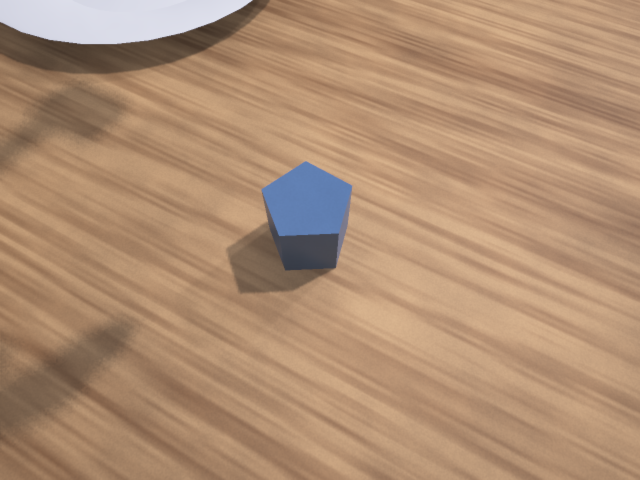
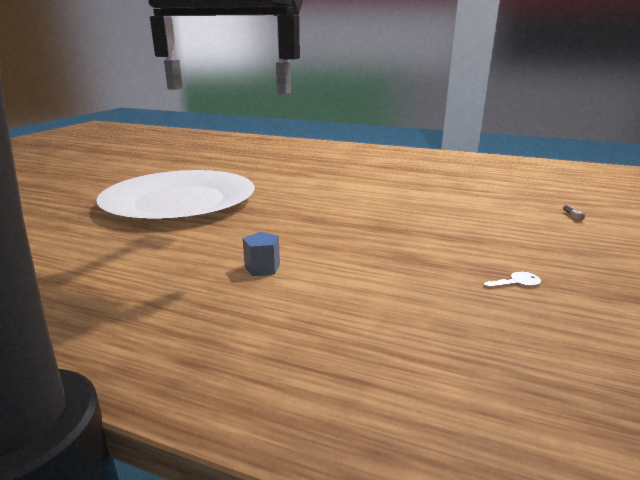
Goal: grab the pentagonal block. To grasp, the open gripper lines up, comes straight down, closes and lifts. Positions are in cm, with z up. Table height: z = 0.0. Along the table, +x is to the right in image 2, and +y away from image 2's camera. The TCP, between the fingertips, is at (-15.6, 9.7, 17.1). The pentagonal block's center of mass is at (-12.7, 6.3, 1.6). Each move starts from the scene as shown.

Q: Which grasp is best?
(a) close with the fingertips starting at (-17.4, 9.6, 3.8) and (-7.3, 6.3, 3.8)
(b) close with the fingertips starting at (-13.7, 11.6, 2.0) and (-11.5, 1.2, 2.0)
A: (b)
